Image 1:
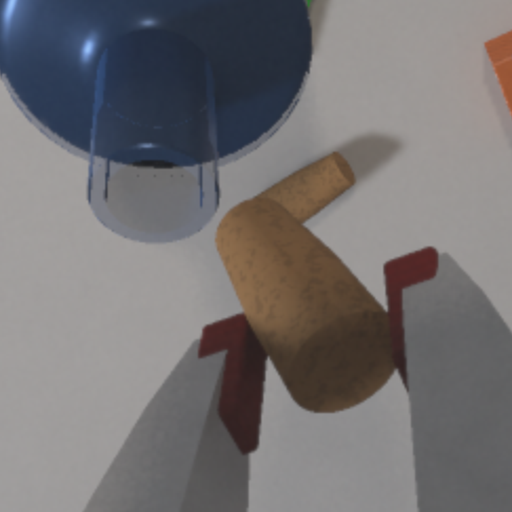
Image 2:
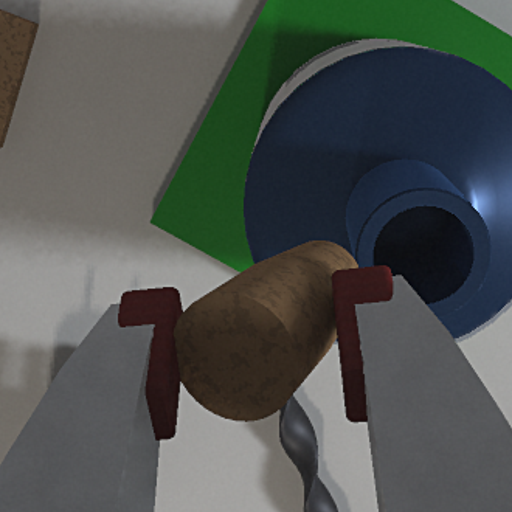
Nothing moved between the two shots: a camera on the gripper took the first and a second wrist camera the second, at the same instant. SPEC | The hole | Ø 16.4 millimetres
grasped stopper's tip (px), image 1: (252, 232)
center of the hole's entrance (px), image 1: (154, 197)
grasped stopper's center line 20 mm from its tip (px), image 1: (305, 306)
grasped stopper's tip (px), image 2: (322, 280)
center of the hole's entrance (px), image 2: (423, 255)
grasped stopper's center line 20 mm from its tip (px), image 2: (273, 323)
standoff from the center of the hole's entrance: 15.3 mm
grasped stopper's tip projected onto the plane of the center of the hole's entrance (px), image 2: (320, 257)
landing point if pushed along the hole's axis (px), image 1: (247, 168)
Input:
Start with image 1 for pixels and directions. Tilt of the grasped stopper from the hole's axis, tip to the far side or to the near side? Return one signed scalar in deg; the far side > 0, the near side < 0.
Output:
11
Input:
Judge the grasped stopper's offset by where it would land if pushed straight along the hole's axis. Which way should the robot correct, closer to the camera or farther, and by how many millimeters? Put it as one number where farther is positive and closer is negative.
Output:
+5.9 mm
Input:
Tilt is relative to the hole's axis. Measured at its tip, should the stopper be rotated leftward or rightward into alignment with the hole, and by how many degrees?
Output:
Rightward, 18°
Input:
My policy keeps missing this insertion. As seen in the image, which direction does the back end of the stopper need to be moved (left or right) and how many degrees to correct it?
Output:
Left, 18 degrees
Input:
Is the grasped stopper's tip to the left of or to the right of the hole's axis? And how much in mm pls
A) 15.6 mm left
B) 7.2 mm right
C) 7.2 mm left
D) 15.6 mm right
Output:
D
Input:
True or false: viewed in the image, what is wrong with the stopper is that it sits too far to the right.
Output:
True
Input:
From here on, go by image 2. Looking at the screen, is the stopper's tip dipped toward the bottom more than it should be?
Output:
No
